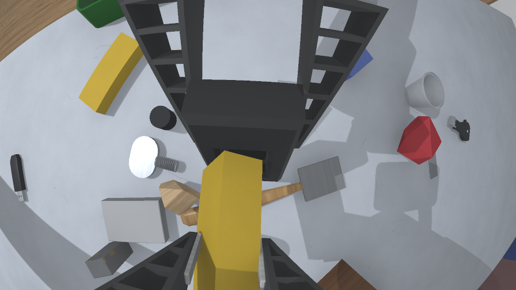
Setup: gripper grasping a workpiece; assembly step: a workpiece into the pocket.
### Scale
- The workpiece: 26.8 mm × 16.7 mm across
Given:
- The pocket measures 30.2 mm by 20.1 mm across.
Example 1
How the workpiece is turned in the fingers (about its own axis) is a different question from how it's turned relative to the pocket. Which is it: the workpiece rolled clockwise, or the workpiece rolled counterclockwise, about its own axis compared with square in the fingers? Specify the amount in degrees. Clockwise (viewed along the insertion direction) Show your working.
Across its leading end, its midline runs from (212,161) to (246,169)
Square in the fingers, that would run from (211,164) to (249,166)
So it's rolled about 26° clockwise
=> 26° clockwise
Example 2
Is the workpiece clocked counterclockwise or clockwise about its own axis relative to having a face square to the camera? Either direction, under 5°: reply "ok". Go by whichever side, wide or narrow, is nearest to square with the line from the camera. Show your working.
Across its leading end, its midline runs from (212,161) to (246,169)
Square to the camera, that would run from (211,164) to (249,167)
So it's rolled about 22° clockwise
=> Clockwise
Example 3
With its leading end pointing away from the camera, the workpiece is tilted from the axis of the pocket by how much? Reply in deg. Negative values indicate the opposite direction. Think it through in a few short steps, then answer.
If it were straight, the workpiece would be seen about 71° from end-on
It's seen about 69° from end-on
Its tail end leans 71 - 69 = 2° closer to the camera, so its leading end points farther from the camera
=> 2
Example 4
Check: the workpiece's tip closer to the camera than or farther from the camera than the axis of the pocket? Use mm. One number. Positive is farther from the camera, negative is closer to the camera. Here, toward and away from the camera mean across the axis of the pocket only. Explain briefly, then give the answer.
Leading end at (230,165), pocket at (244,165)
Gap along the axis ≈ 1.5 mm
Pushed straight in, it lands at (230,162)
Its miss has a component of 1.4 px closer to the camera
Scale that way ≈ 0.76 px/mm
Offset = 1.4 / 0.76 = 1.8 mm
=> -1.8
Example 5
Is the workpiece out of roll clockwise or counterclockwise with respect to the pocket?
Clockwise
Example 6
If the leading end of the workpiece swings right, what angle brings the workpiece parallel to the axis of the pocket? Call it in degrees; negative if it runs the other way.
1
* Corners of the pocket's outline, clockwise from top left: (218,150), (269,153), (265,176), (226,173)
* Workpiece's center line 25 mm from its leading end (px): (226,222)
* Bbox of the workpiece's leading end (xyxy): [203, 150, 262, 177]
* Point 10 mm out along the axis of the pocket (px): (243,186)
